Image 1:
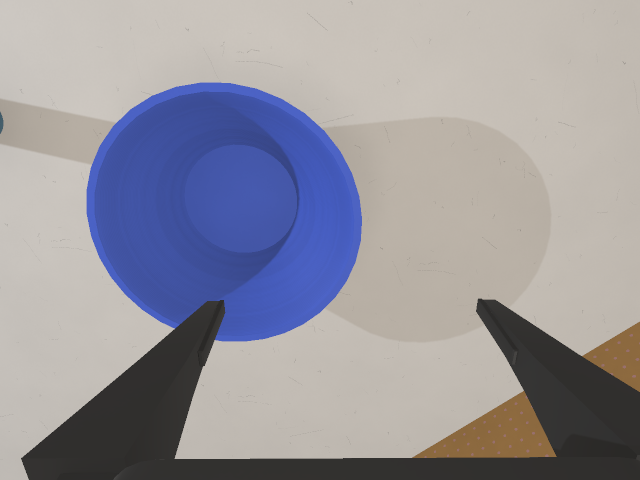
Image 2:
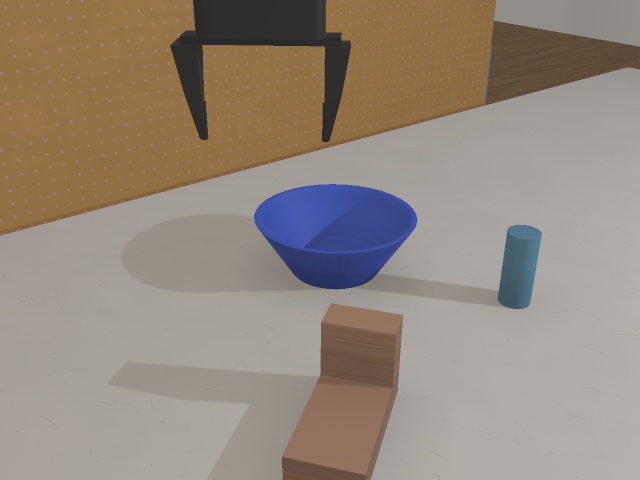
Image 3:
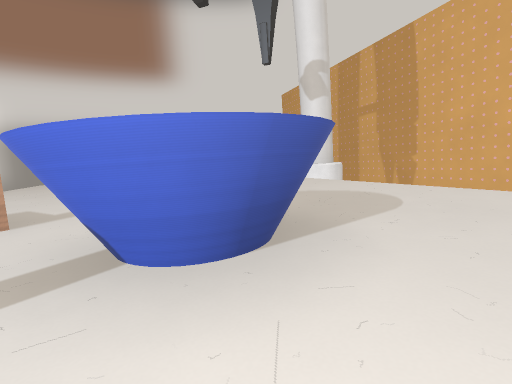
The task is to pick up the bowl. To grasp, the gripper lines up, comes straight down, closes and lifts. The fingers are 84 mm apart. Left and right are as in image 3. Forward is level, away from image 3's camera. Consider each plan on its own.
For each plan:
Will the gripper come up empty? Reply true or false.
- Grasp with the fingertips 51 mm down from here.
true
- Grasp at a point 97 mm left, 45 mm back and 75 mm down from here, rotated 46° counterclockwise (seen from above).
true
